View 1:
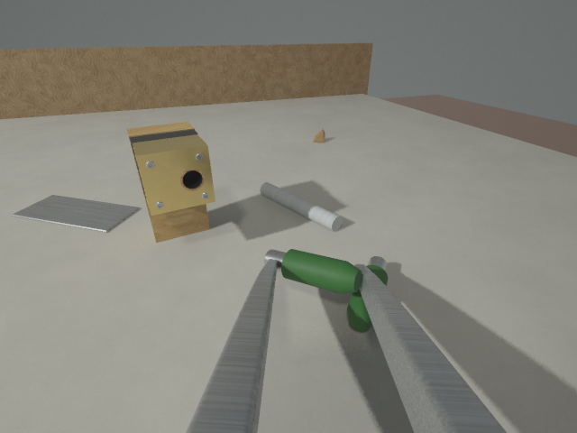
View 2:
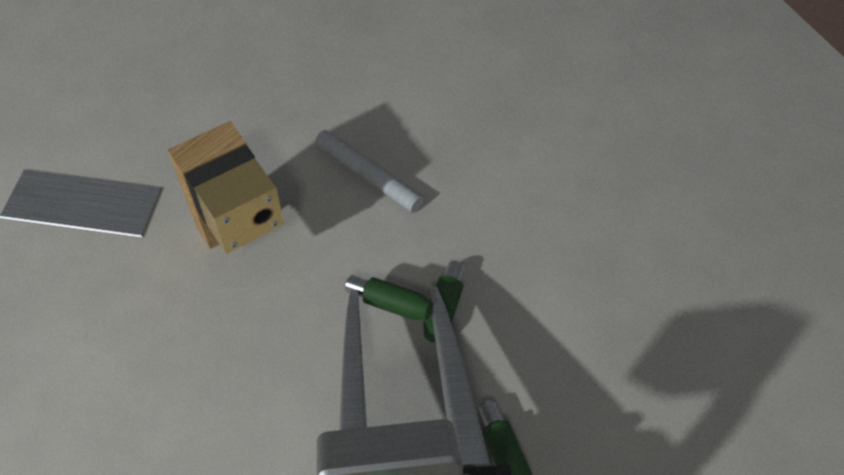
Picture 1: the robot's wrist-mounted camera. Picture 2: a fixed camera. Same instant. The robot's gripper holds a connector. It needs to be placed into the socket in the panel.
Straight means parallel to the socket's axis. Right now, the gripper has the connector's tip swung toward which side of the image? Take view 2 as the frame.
Left
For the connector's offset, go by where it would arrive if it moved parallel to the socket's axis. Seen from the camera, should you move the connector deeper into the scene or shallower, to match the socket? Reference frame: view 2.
Shallower
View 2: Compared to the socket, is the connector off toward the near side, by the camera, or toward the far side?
Toward the far side, 39.5 mm.
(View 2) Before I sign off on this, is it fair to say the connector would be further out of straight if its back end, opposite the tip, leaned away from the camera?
No
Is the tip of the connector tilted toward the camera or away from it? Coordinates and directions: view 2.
away
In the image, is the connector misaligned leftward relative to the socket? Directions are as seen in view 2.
No
